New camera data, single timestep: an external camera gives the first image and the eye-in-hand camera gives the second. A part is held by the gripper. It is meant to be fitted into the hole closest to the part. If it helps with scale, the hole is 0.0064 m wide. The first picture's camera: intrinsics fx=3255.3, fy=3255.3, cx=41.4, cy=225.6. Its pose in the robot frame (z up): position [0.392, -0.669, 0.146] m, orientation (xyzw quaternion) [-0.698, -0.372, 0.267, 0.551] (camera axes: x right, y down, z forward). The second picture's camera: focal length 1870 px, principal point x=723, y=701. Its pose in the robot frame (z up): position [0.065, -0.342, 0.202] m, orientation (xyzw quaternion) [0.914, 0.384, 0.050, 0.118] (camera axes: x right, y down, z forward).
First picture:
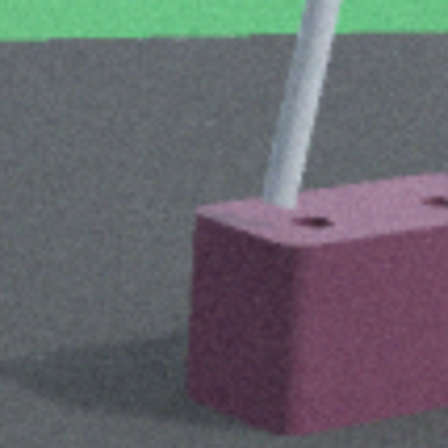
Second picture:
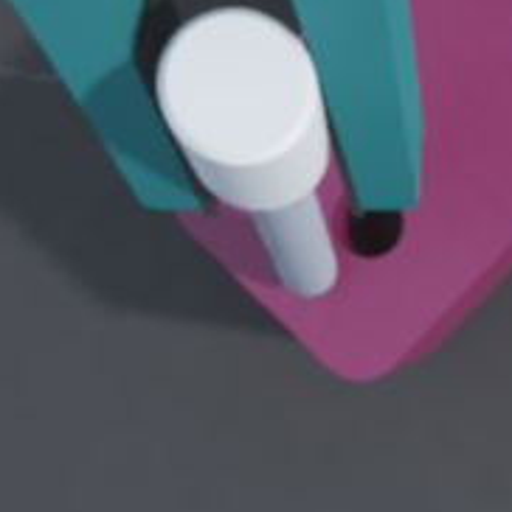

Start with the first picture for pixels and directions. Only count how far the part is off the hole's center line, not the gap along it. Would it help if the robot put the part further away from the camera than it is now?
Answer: Yes
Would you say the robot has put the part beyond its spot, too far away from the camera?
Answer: No
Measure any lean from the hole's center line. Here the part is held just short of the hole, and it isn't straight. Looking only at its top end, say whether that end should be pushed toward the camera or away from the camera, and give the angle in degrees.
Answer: Toward the camera, 12°
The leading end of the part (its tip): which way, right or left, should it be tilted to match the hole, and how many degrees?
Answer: Right, 9°
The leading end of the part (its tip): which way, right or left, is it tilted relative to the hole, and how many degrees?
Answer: Left, 9°
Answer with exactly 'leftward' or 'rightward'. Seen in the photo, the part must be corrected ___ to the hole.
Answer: rightward
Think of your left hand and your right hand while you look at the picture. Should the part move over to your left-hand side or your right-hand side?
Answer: It should move over to the right-hand side.
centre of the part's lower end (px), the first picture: x=277, y=205
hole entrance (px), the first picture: x=312, y=222
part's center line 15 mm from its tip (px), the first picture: x=299, y=104
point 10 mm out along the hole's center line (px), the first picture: x=316, y=155
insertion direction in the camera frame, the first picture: [-0.04, 0.97, 0.25]
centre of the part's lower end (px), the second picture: x=308, y=267
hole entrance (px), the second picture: x=368, y=221
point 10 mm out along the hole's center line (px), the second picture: x=346, y=222
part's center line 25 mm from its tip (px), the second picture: x=283, y=205
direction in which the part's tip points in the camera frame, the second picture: [-0.15, -0.04, 0.99]
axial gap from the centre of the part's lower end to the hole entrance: 0.003 m
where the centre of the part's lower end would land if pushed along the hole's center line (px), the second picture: x=315, y=266
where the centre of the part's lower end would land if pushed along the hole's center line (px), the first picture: x=276, y=226
